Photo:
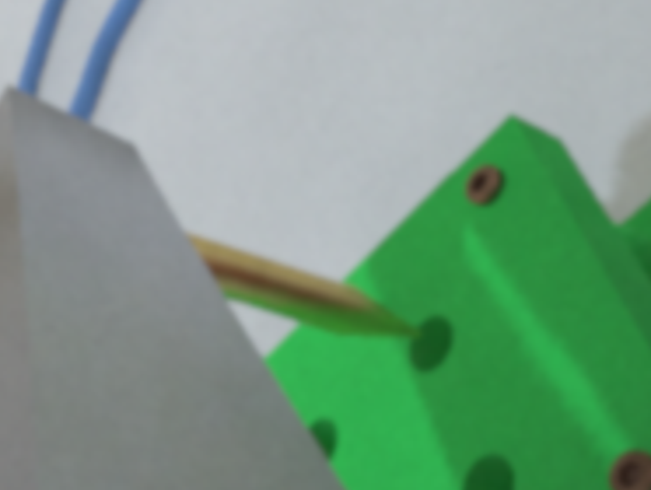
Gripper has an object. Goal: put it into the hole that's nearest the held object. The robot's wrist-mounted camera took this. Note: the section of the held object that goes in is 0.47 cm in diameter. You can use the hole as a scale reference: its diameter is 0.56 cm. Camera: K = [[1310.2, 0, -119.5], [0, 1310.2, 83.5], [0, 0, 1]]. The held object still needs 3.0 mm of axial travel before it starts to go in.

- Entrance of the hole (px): [430, 343]
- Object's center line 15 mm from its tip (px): [264, 284]
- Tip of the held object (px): [418, 334]
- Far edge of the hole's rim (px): [412, 335]
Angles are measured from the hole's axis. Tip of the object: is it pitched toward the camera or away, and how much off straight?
Toward, 10°
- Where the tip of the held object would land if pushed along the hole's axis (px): [445, 346]
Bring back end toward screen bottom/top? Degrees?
Toward screen top, 7°
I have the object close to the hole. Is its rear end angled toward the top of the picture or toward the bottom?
Bottom
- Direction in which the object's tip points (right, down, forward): [0.95, 0.31, 0.05]
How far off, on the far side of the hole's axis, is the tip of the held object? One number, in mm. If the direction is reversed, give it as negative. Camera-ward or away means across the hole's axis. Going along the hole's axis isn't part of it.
-1.9
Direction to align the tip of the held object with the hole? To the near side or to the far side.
Far side
